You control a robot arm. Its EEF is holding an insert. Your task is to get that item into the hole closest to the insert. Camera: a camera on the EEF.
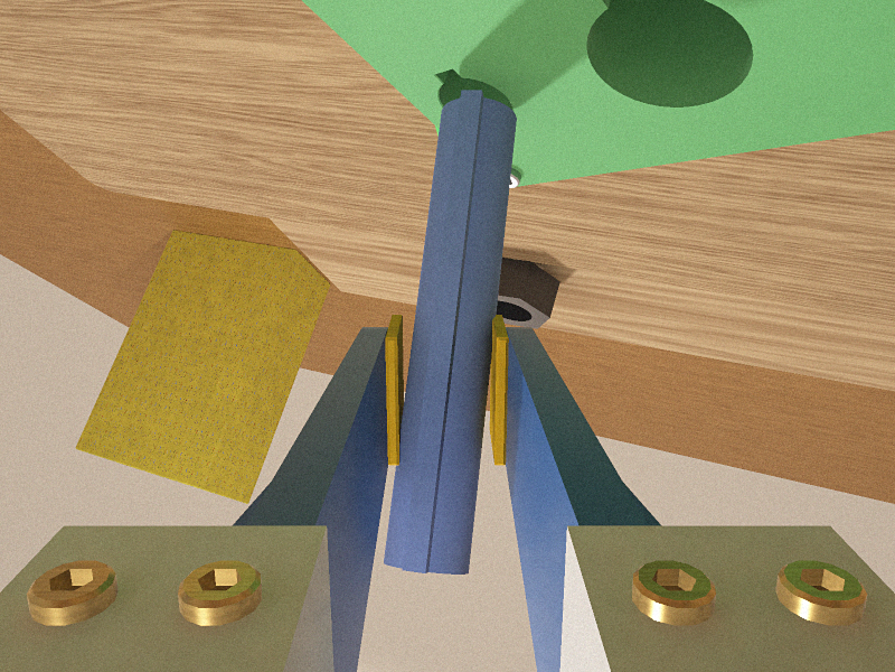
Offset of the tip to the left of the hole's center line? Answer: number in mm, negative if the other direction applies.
-1.3

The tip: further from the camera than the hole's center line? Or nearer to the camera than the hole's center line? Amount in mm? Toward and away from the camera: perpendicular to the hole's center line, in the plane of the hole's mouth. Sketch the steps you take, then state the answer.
Tip at (478,117), hole at (475,104)
Gap along the axis ≈ 4.6 mm
Pushed straight in, it lands at (486,95)
Its miss has a component of 12.7 px nearer to the camera
Scale that way ≈ 3.28 px/mm
Offset = 12.7 / 3.28 = 3.9 mm
Answer: Nearer, 3.9 mm

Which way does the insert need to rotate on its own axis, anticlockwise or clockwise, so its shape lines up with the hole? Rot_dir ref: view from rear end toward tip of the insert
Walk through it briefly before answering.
Across its tip, its midline runs from (442,116) to (516,117)
Matched to the hole, that would run from (450,126) to (508,107)
So it's rolled about 32° clockwise
Answer: Anticlockwise

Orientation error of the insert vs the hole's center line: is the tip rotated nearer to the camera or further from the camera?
Nearer

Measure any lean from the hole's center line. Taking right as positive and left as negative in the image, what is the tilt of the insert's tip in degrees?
-11°

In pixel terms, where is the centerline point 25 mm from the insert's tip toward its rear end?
(462,254)

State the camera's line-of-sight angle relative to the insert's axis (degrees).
62 deg

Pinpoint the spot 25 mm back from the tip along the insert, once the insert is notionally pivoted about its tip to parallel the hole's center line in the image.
(436,244)
